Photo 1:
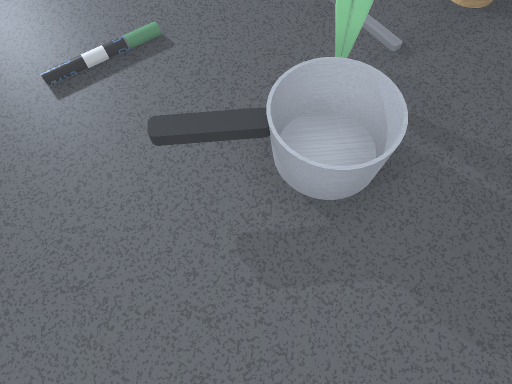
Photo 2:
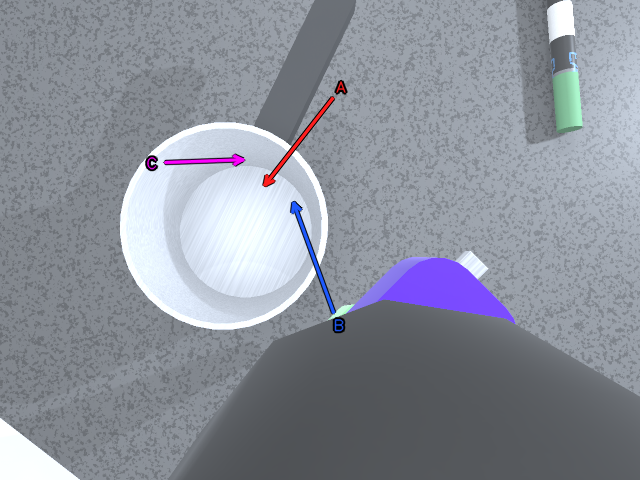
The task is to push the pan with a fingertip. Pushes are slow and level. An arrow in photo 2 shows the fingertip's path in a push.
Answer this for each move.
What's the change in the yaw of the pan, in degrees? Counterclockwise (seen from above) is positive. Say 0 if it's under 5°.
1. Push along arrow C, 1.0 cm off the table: -28
